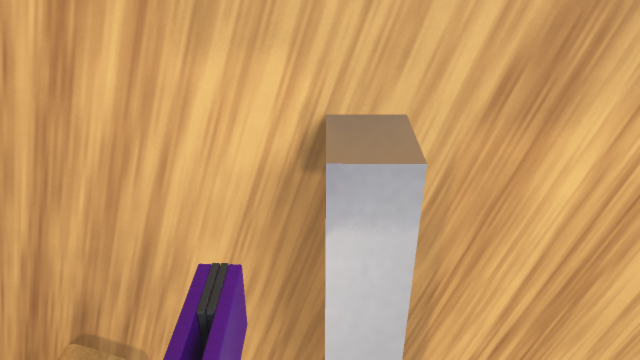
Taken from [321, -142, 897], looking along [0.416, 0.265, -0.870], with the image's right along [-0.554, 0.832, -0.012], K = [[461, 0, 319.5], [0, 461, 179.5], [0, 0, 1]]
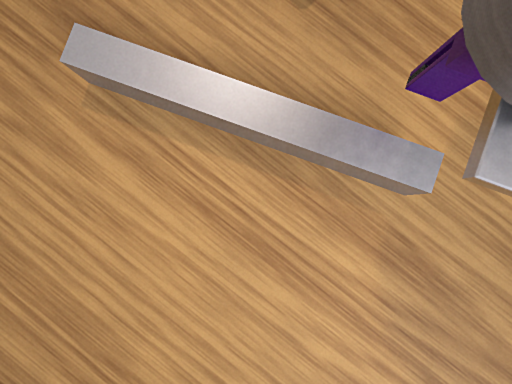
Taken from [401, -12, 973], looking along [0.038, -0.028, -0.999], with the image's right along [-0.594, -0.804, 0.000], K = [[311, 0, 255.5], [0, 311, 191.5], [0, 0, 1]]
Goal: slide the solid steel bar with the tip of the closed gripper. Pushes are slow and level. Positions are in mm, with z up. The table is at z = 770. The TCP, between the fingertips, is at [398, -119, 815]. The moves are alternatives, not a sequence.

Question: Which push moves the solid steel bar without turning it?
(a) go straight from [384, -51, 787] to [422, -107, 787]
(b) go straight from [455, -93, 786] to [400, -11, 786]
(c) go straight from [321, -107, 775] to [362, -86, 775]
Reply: (c)

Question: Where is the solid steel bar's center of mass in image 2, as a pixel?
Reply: [251, 115]

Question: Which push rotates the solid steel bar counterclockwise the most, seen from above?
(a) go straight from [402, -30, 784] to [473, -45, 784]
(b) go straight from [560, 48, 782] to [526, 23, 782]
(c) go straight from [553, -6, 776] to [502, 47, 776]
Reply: (c)
